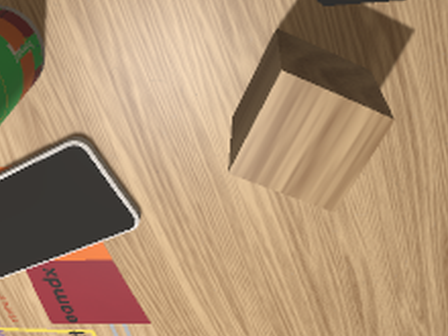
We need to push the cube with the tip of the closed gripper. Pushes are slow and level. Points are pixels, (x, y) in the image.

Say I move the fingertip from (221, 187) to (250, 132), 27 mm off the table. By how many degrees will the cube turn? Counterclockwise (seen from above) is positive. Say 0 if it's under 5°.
-17
